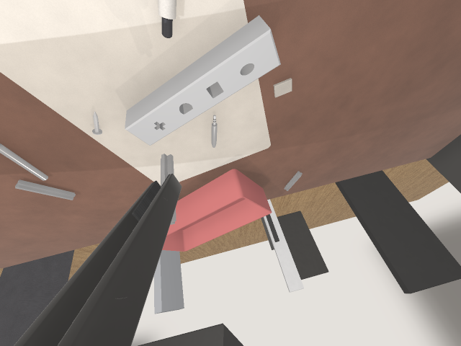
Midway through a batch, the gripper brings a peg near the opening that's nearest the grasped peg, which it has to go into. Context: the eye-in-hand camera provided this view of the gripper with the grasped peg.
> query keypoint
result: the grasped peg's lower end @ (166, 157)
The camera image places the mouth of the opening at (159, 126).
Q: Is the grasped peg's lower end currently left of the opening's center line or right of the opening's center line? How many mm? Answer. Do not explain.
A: Right, 4.8 mm
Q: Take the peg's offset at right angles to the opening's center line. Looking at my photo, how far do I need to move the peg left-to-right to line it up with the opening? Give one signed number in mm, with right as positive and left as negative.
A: -4.8 mm
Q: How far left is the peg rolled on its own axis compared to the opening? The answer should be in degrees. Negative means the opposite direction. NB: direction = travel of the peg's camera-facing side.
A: -5
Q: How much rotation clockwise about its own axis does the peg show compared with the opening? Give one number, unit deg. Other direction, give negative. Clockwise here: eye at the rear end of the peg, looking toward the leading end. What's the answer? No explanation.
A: 5
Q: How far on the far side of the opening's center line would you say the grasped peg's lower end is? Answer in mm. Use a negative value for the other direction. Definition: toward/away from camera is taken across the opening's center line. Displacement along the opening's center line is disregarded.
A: 2.3
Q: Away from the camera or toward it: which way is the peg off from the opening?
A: away
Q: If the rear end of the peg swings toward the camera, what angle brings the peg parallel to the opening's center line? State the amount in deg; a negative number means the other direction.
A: 3
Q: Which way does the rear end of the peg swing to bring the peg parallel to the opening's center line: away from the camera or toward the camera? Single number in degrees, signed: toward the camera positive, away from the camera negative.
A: 3
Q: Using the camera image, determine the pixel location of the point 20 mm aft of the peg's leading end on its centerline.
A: (167, 175)
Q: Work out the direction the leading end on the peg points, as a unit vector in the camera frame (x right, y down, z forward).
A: [-0.19, -0.84, 0.51]
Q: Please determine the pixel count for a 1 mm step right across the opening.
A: 1.0
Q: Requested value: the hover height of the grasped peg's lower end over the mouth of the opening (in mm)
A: 40.0 mm
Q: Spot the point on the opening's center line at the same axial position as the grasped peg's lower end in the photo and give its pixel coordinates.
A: (161, 155)
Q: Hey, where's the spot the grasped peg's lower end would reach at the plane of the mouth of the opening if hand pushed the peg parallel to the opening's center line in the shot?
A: (164, 127)
